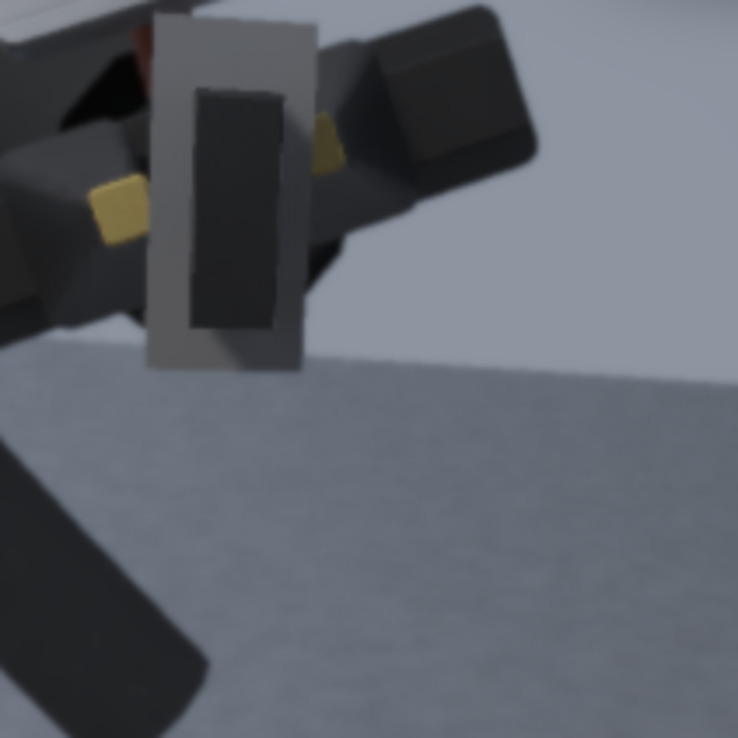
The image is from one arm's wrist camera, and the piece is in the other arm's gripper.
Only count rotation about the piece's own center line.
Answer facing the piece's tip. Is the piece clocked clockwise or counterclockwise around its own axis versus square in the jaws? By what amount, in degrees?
clockwise, 21°
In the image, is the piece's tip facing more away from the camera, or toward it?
toward
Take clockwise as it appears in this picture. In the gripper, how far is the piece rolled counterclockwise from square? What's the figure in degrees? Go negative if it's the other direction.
-21
